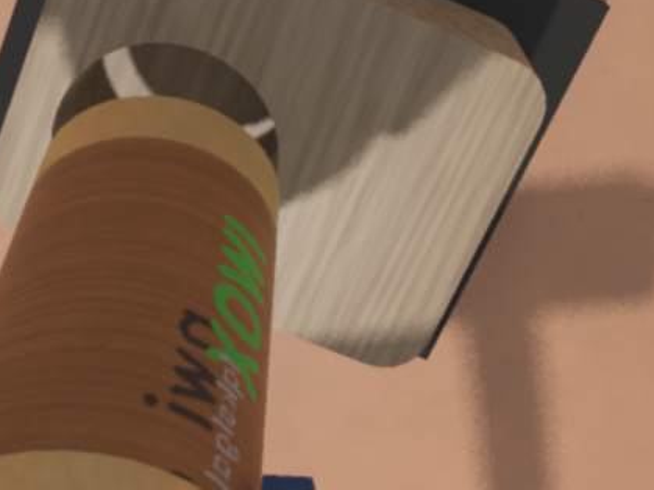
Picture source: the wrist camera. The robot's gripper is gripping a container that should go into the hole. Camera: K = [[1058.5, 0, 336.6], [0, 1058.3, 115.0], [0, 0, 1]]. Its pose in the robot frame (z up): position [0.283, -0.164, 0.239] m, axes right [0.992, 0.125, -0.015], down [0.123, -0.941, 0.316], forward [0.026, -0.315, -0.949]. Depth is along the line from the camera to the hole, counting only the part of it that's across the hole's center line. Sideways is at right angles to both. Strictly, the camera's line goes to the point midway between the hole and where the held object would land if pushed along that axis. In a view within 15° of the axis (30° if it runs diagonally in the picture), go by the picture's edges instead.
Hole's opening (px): (164, 153)
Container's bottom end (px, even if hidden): (161, 188)
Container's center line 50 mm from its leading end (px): (115, 400)
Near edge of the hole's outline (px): (210, 54)
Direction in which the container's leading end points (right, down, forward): [0.00, -0.56, 0.83]

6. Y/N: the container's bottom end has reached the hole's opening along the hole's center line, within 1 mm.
No
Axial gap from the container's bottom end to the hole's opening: 15.9 mm
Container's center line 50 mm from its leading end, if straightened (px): (100, 323)
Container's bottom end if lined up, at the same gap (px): (150, 183)
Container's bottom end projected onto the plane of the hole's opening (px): (175, 158)

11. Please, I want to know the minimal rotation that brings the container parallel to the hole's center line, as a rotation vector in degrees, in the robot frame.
[-16, -3, 0]

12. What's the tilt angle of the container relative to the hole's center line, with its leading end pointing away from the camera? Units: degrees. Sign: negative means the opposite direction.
-14

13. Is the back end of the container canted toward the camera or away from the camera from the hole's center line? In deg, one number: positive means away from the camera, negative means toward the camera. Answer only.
14

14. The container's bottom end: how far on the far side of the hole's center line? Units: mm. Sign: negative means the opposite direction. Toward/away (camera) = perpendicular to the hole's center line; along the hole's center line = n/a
0.0

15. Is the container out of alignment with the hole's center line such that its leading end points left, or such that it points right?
Left

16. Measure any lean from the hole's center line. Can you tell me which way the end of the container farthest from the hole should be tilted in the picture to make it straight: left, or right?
Left

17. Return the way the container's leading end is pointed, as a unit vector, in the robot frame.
[-0.05, 0.27, -0.96]
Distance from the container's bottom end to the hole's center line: 2.3 mm
